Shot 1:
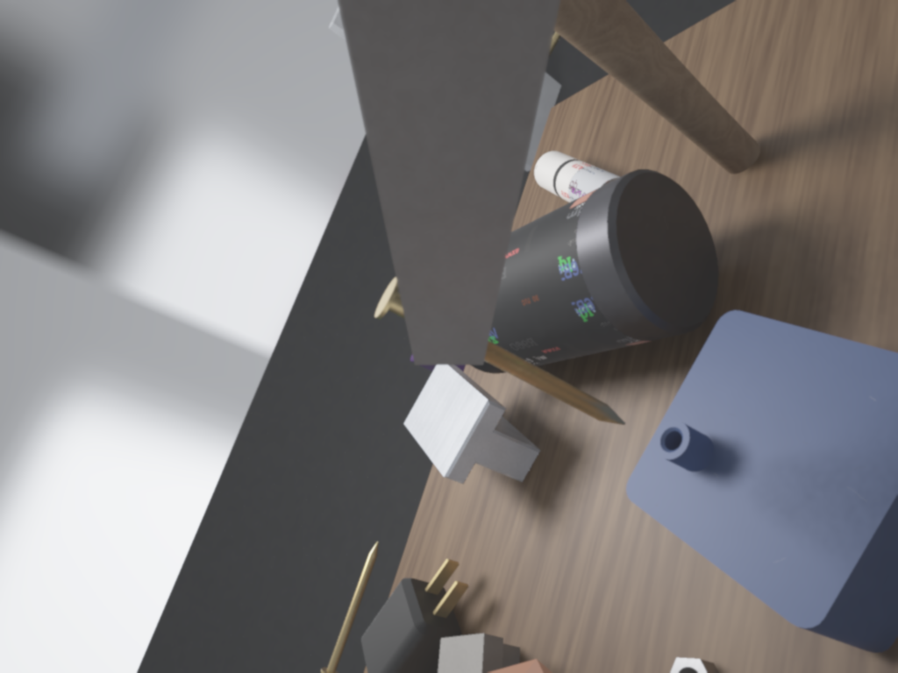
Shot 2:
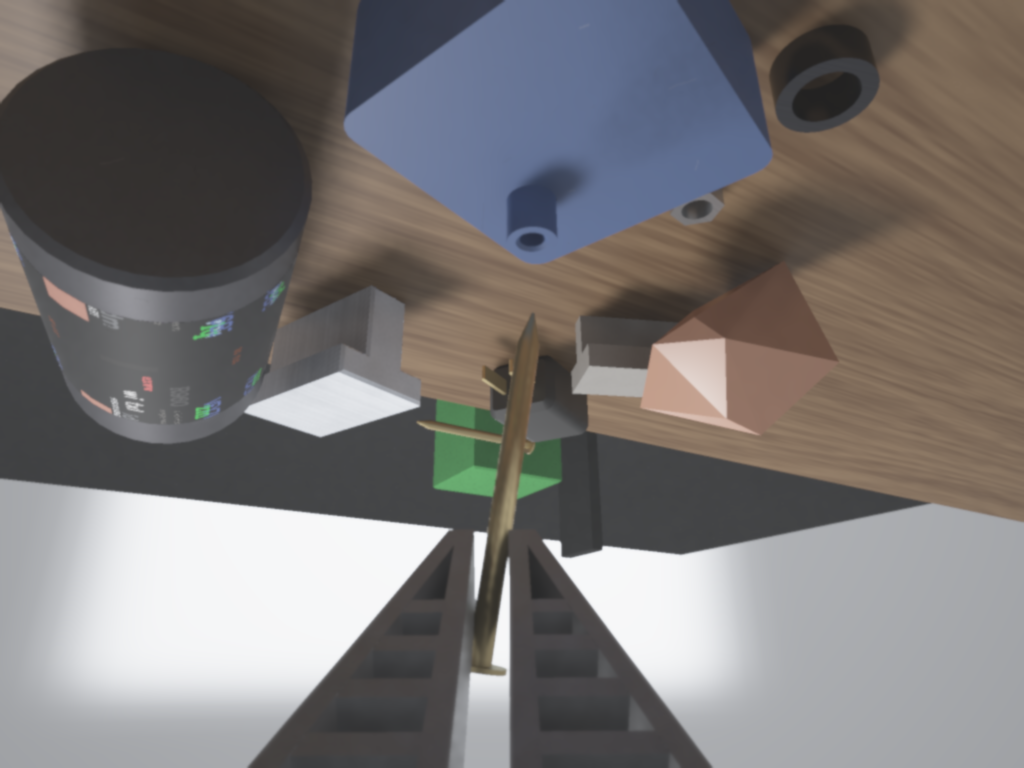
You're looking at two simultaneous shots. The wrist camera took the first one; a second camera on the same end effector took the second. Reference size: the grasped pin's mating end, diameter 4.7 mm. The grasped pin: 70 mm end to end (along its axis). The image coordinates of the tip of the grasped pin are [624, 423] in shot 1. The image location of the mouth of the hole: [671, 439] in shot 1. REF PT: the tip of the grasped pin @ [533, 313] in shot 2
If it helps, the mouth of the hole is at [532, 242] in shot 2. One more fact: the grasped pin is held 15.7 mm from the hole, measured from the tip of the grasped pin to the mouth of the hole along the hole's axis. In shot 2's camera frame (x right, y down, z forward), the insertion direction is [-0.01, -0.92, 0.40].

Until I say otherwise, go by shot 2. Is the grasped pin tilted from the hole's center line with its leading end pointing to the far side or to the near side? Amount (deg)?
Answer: 7° to the near side

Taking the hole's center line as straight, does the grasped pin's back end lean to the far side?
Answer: yes

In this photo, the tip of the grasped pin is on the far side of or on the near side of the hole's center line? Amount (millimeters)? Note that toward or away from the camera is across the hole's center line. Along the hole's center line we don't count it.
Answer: 2.6 mm to the far side

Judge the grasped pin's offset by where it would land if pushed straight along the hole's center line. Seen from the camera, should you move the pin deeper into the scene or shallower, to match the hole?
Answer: Shallower

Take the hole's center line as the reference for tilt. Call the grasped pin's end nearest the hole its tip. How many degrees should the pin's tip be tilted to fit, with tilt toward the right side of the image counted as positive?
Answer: -9°

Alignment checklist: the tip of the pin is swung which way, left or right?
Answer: right
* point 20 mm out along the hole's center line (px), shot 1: [621, 413]
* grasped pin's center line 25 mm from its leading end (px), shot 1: [545, 382]
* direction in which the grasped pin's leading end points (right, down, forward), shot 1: [0.85, 0.45, 0.27]
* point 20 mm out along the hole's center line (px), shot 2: [533, 325]
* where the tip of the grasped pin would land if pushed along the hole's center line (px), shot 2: [531, 249]
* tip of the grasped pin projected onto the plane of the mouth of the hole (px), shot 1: [663, 443]

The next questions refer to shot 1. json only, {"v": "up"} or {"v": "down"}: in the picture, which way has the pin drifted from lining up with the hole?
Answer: {"v": "down"}
